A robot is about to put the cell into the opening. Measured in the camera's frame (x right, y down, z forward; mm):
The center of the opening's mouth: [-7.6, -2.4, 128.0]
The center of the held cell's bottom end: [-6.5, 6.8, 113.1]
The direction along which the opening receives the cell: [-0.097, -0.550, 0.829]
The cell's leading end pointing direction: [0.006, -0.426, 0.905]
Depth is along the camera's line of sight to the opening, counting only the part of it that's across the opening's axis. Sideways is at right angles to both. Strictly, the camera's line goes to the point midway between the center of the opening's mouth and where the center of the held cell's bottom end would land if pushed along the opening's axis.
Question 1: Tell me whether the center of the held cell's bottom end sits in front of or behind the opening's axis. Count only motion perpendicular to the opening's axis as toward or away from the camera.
In front
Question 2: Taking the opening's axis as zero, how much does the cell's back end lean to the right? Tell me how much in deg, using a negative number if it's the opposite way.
-6
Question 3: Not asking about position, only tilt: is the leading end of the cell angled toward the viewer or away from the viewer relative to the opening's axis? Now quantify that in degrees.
Away, 9 degrees
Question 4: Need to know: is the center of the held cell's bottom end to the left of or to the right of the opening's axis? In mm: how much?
Left, 0.6 mm
